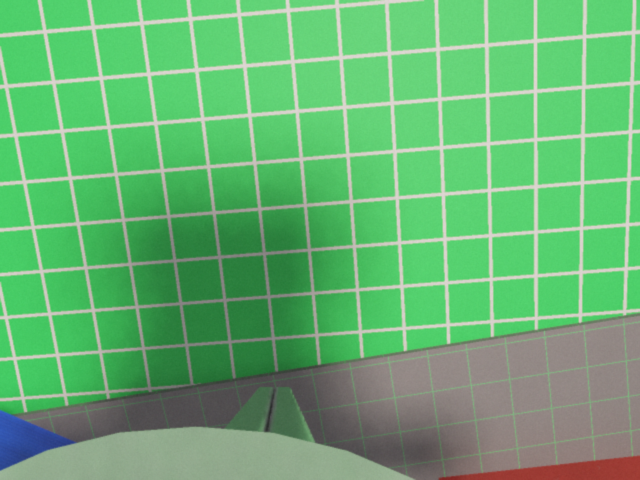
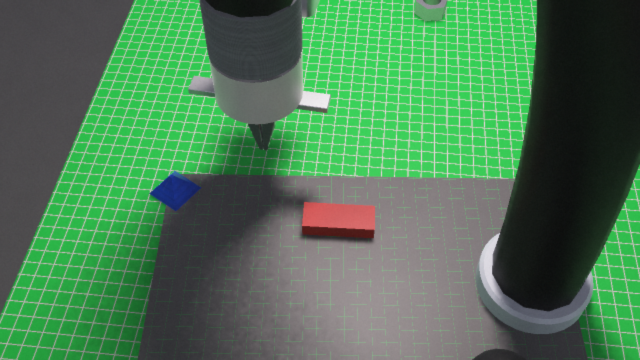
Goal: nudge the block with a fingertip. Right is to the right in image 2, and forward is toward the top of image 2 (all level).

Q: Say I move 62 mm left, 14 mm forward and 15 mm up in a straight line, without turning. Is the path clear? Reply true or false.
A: true
